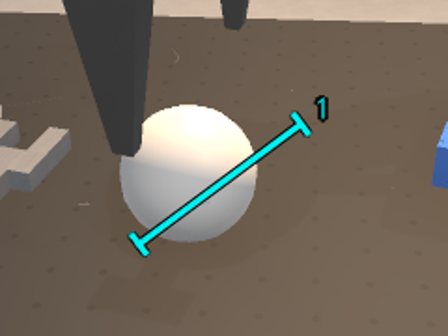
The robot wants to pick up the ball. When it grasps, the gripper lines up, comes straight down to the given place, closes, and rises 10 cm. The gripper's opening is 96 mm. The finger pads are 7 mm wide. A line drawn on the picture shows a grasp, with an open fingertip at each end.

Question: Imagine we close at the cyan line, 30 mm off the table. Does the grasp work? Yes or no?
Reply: No
